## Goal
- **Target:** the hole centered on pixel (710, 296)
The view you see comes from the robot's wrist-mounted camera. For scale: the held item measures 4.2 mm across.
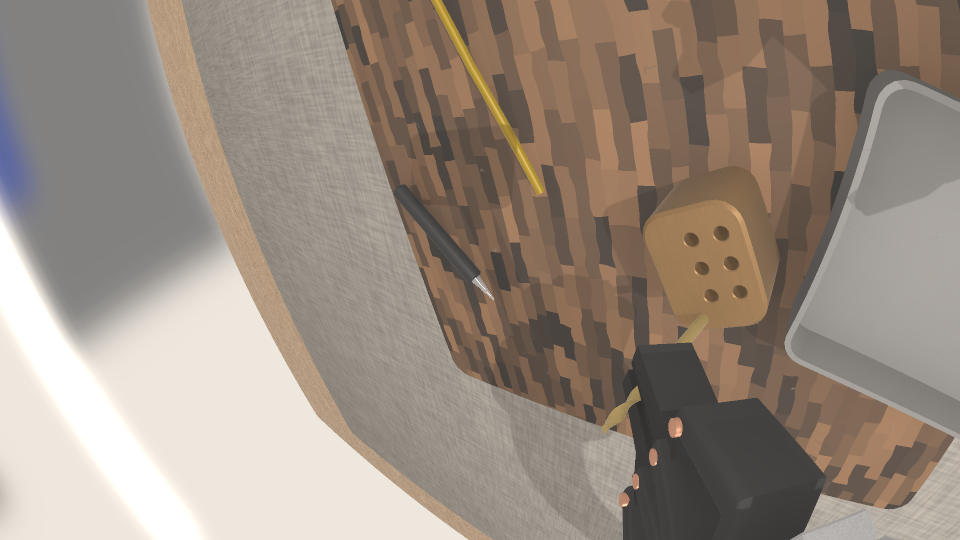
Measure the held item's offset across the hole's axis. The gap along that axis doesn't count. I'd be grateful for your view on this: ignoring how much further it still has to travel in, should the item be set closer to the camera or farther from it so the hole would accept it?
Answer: closer

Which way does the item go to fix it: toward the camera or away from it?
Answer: Toward the camera, 9.9 mm.

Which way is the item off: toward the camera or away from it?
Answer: Away from the camera, 9.9 mm.

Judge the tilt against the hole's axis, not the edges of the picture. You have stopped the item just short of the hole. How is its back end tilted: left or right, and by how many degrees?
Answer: Left, 9°

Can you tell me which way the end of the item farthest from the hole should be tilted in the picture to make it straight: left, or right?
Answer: Right
